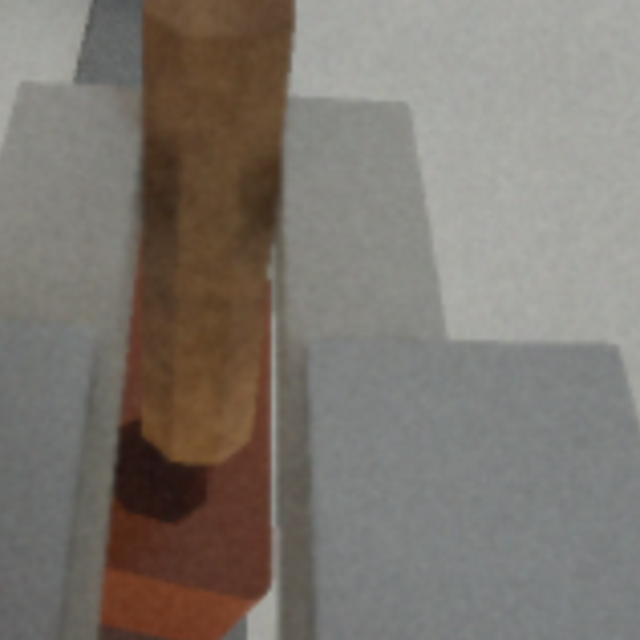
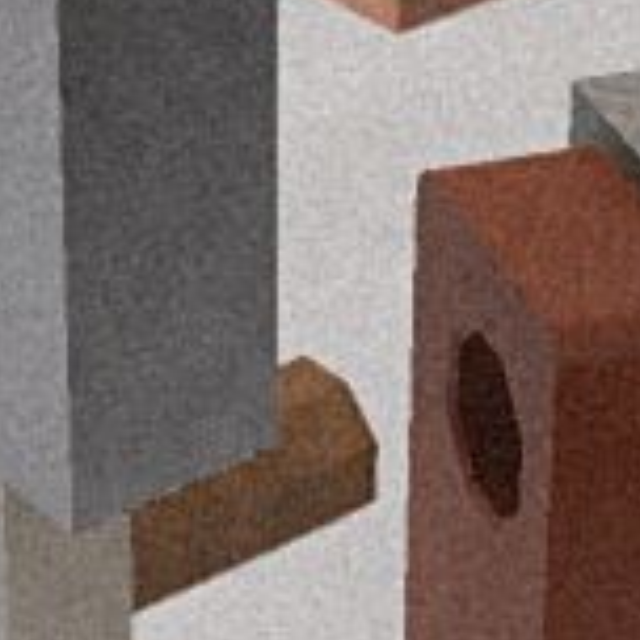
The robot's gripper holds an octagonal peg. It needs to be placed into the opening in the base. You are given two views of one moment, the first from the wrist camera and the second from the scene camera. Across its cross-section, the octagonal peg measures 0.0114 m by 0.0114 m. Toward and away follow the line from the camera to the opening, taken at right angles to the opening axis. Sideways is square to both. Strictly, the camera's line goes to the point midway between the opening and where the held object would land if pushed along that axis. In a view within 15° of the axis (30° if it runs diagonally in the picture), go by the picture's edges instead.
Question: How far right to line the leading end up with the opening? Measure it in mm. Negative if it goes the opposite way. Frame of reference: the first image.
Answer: -0.8

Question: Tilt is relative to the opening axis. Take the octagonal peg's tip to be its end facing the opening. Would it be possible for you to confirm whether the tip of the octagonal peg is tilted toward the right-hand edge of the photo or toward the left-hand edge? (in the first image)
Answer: It is tilted toward the right-hand edge.

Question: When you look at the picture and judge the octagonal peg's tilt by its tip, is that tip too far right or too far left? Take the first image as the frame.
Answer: The tip is too far right.

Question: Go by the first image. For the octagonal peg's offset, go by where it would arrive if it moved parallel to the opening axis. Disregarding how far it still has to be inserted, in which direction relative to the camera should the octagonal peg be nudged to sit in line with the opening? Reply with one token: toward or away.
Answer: away

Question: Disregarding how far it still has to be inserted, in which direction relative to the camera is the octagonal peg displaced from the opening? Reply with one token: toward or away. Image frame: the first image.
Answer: toward

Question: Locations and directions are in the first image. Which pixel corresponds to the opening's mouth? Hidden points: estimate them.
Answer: (155, 467)

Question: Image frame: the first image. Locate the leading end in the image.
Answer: (197, 419)

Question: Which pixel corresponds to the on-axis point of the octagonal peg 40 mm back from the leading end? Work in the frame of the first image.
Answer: (213, 120)

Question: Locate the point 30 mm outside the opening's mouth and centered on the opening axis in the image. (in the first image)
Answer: (265, 307)

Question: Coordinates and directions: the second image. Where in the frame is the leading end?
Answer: (325, 436)

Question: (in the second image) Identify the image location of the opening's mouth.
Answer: (483, 425)

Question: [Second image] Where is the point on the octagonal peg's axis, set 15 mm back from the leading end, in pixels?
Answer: (159, 510)

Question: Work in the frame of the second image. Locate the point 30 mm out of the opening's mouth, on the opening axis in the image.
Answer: (85, 494)

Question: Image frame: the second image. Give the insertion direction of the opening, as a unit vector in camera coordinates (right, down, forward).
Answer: [0.96, -0.14, 0.23]

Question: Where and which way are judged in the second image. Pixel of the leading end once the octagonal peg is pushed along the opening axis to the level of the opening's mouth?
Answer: (481, 409)

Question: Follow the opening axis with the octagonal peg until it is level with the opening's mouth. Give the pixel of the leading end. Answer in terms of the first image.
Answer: (158, 475)
